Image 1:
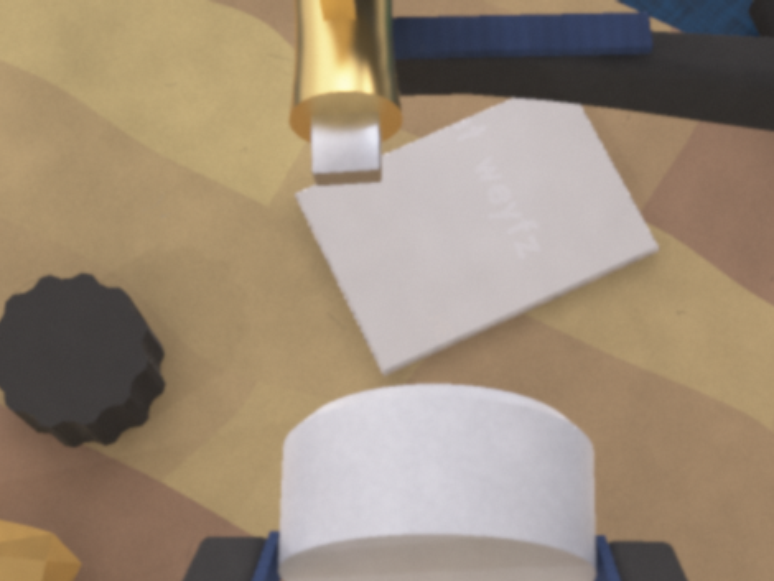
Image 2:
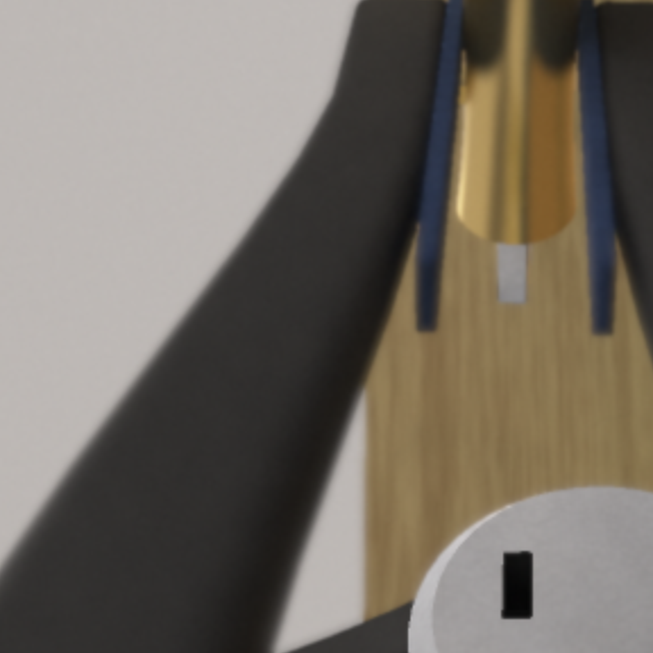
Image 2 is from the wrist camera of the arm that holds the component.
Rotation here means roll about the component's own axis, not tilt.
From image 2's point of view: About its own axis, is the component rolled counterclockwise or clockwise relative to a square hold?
clockwise
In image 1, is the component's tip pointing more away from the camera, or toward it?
toward
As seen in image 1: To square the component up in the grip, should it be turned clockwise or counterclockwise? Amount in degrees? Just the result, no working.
clockwise, 3°
